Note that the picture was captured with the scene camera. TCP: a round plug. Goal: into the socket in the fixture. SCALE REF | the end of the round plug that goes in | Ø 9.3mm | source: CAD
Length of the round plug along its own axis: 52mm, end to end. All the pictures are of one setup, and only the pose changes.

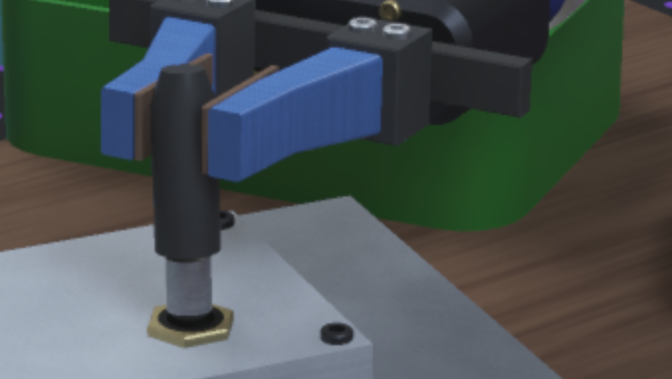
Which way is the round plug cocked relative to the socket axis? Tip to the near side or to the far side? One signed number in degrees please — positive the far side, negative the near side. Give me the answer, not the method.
-8
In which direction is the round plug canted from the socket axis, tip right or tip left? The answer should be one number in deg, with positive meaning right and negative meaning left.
1
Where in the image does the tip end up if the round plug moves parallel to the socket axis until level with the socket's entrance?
(189, 318)
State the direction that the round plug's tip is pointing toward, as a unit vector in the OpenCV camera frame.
[0.01, 0.98, 0.22]
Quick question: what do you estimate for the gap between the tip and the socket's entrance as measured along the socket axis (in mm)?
0.6 mm

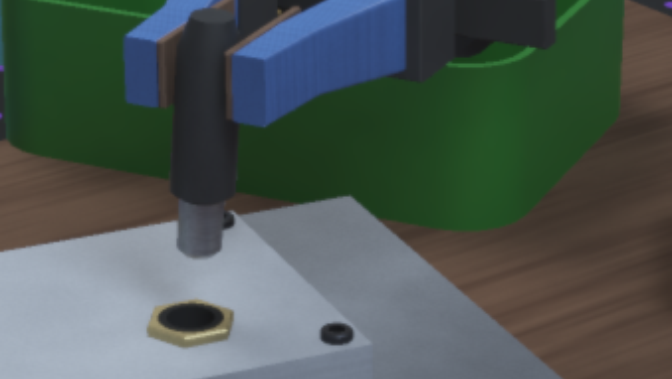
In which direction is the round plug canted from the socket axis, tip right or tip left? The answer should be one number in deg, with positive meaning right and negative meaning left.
-4
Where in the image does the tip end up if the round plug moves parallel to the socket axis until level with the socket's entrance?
(199, 305)
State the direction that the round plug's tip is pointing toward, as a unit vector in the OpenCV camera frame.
[-0.07, 0.93, 0.35]
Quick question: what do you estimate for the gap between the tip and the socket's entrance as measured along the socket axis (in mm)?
12.0 mm

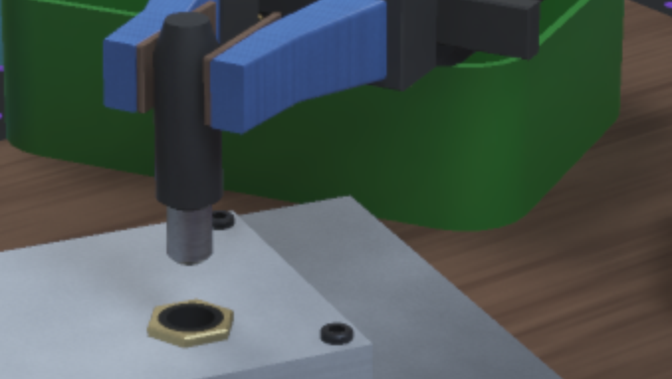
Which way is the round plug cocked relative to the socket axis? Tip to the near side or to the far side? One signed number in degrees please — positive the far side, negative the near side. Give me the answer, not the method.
0
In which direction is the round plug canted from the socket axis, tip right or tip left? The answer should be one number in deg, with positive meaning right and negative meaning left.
0
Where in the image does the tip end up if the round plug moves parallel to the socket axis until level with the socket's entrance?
(190, 317)
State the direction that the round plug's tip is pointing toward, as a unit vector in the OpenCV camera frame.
[-0.01, 0.94, 0.35]
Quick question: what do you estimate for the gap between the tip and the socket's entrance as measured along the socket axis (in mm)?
13.2 mm

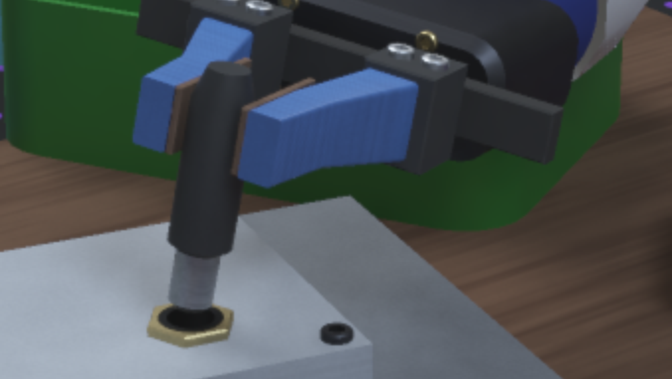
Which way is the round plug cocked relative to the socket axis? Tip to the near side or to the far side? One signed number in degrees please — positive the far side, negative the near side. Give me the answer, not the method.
-3
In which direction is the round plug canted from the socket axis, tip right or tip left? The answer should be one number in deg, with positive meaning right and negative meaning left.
-10
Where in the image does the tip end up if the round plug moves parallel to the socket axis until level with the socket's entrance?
(189, 317)
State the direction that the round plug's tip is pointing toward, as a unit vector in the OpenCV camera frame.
[-0.17, 0.94, 0.28]
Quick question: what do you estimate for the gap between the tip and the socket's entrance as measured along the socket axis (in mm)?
2.5 mm

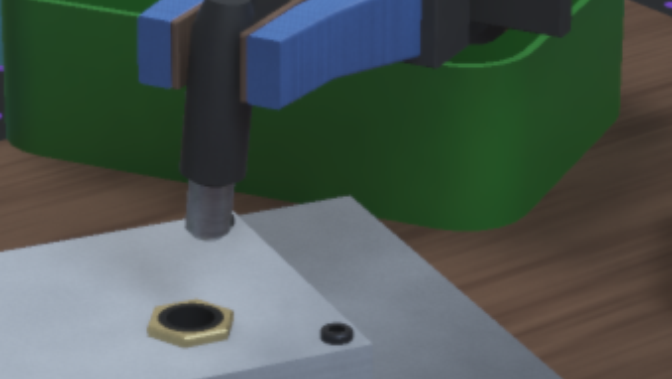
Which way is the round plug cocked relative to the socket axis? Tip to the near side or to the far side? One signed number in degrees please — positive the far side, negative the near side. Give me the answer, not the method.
1
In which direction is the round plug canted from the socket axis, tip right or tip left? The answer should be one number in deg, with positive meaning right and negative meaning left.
-5
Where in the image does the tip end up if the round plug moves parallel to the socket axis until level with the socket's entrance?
(207, 310)
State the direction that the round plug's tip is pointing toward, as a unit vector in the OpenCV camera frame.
[-0.10, 0.93, 0.36]
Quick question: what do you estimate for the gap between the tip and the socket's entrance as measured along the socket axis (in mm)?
17.1 mm

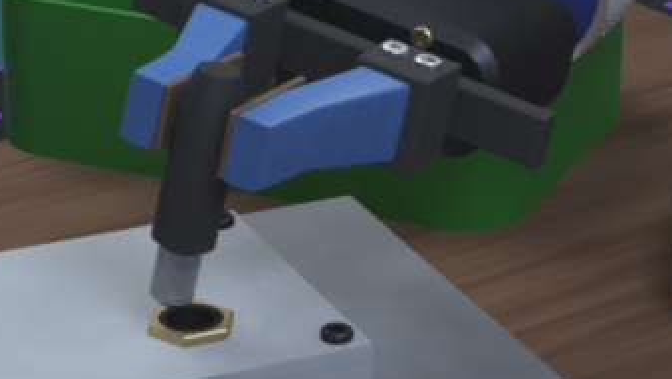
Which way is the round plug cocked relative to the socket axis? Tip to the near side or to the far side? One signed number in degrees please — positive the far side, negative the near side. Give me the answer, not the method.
1
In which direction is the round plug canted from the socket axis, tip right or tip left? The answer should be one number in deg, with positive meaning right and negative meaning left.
-12
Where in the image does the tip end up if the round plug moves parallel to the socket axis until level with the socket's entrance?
(170, 317)
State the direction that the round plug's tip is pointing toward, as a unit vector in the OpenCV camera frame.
[-0.21, 0.91, 0.35]
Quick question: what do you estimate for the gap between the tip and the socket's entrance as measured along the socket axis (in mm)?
3.8 mm

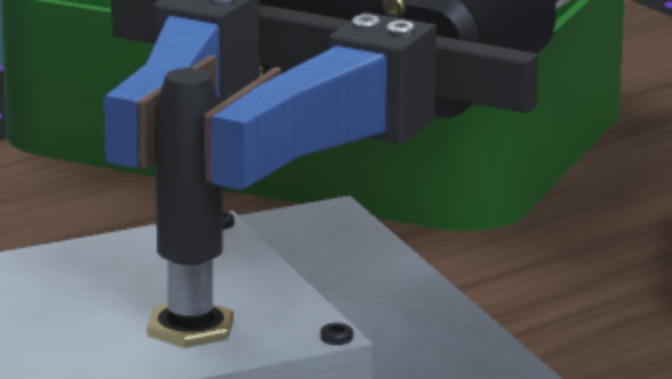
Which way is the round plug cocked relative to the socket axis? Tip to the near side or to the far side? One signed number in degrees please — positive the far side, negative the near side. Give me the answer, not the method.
0
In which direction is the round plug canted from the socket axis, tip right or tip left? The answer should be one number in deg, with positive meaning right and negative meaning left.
0
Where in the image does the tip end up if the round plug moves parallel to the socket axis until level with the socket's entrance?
(190, 316)
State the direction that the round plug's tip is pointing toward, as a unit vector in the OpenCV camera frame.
[-0.01, 0.94, 0.35]
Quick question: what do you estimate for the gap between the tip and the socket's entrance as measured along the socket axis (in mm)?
1.1 mm

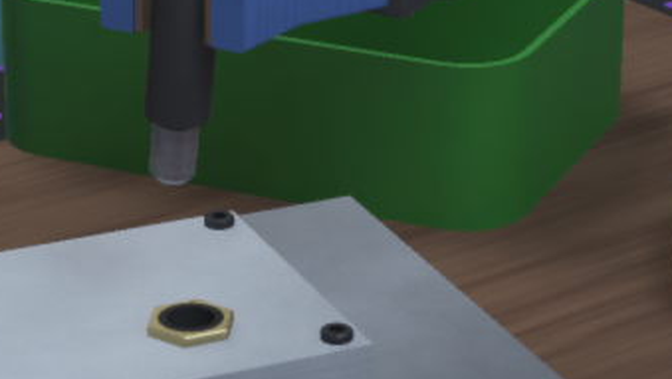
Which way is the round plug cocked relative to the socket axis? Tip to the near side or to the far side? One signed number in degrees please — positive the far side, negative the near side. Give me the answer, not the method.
3
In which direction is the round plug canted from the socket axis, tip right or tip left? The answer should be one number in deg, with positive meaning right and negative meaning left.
-5
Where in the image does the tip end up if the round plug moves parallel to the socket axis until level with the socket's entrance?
(173, 313)
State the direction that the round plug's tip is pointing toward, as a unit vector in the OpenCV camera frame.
[-0.10, 0.91, 0.39]
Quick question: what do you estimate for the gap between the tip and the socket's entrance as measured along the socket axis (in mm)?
30.3 mm
